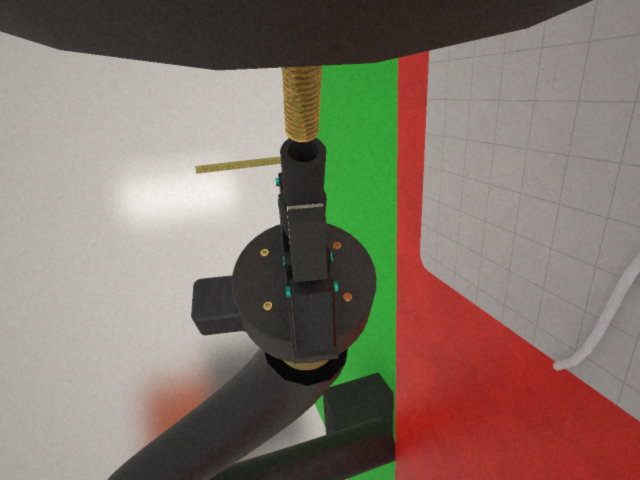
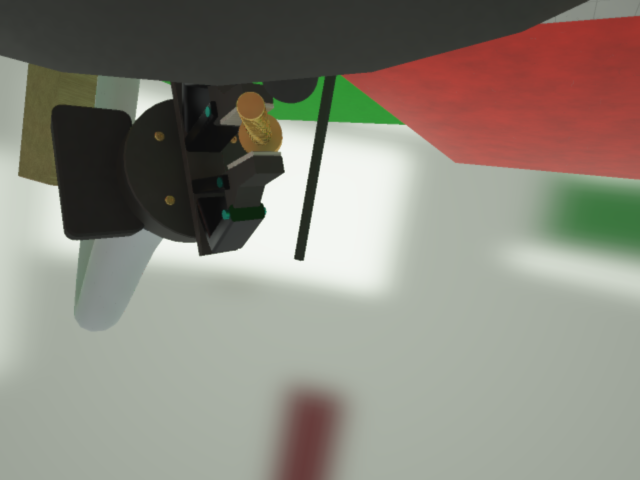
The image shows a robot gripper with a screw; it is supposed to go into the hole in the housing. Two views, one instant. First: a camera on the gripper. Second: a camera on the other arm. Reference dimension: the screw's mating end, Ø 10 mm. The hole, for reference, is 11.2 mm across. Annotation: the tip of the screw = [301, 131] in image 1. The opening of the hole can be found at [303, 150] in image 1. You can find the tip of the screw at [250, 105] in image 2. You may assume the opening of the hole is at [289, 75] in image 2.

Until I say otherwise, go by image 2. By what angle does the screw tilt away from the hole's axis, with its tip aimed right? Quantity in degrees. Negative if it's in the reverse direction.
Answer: -3

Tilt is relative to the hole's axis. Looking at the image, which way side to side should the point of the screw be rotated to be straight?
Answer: Right

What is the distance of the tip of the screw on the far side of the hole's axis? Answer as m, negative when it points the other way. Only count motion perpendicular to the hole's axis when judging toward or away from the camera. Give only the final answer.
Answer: -0.0009

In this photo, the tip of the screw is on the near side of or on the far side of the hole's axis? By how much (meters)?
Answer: near side, 0.0009 m

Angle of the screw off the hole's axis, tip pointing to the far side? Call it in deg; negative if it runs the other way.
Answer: -1
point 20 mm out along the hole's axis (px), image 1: [303, 104]
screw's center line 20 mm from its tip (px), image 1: [302, 66]
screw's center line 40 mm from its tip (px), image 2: [261, 136]
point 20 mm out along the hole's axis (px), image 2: [288, 100]
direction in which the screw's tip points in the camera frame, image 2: [0.07, 0.02, -1.00]
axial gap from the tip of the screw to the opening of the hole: 0.0210 m
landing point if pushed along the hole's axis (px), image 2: [245, 79]
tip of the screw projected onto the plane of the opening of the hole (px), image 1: [302, 178]

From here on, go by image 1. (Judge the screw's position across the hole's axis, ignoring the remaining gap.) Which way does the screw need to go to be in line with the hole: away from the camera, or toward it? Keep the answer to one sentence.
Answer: It needs to go away from the camera.

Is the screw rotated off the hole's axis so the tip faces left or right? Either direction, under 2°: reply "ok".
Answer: ok
